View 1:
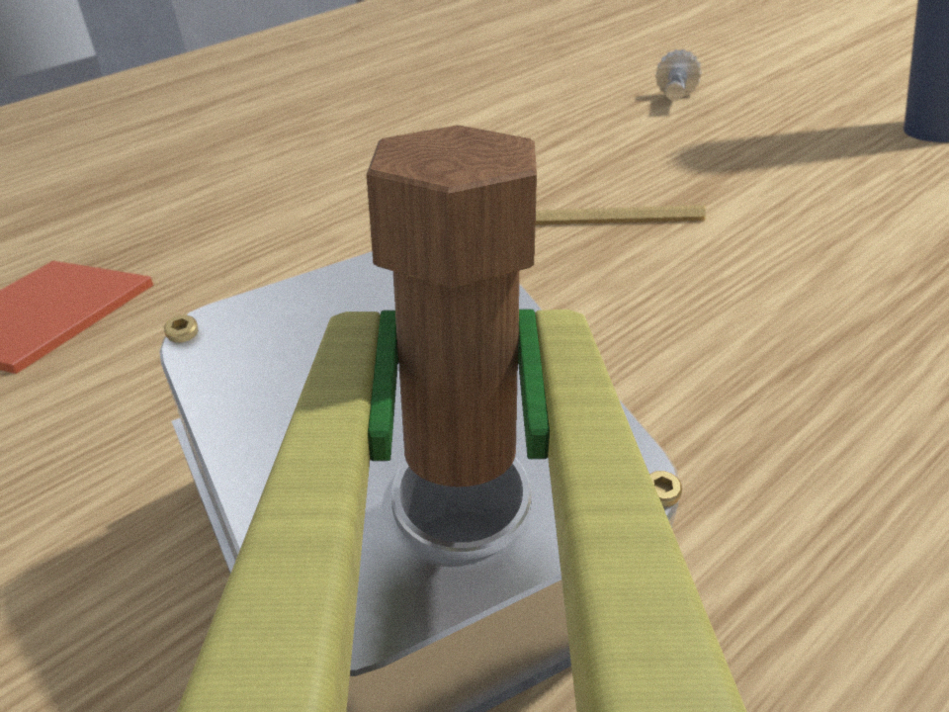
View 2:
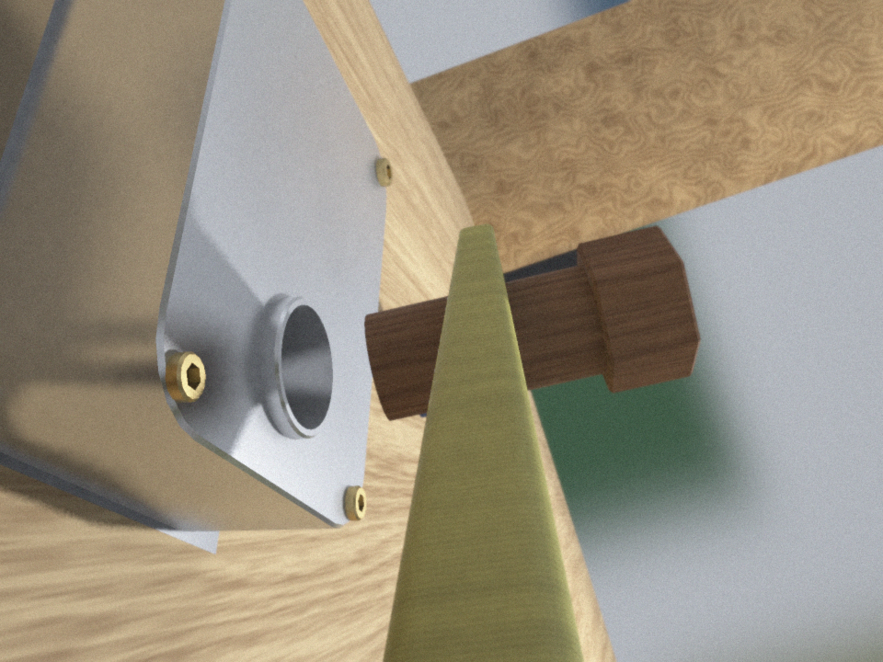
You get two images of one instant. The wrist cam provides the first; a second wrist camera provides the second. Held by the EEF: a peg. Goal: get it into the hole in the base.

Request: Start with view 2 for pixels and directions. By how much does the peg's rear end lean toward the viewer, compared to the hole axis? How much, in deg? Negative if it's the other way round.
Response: -10
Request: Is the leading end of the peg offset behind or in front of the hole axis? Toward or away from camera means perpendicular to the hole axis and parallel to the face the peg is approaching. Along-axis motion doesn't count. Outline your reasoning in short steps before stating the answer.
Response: View 2: leading end at (379, 367), hole at (308, 366)
View 1: leading end at (460, 450), hole at (461, 489)
Let g be the gap along the axis, d the offset away from view 2's camera, and s the offset downward in view 2
s ≈ 0.9 mm
In view 2 it looks 10.0 mm out along the axis: 0.92 g + 0.4 d = 10.0
In view 1 it looks -0.1 mm across the axis (right is positive): 0.62 d + 0.79 s = -0.1
Solving: g = 11.4 mm, d = -1.3 mm
=> in front
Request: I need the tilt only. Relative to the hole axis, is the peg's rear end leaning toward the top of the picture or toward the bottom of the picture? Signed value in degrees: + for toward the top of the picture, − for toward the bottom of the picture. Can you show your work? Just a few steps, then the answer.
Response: Leading end at (379, 367)
30 mm back along its center line: (583, 321)
If it were straight, that would be at (588, 352)
The difference has a component of 31.9 px toward the top of the picture
At about 7.19 px/mm, that's 31.9 / 7.19 = 4.4 mm
Its rear end leans asin(4.4 / 30) = 8° that way, so its leading end points toward the bottom of the picture
=> 8
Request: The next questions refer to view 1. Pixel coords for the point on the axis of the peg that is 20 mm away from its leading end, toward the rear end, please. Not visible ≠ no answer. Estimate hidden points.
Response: (457, 328)
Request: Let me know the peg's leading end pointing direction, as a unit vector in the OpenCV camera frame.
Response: [0.01, 0.85, 0.53]
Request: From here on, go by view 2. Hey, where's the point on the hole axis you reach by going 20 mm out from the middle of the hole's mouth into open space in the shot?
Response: (437, 357)
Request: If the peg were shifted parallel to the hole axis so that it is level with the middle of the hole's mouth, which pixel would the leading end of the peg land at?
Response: (305, 372)
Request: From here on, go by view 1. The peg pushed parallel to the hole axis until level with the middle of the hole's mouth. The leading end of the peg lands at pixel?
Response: (460, 497)
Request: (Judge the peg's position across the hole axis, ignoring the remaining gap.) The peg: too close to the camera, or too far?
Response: Too close
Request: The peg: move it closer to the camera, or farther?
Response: Farther
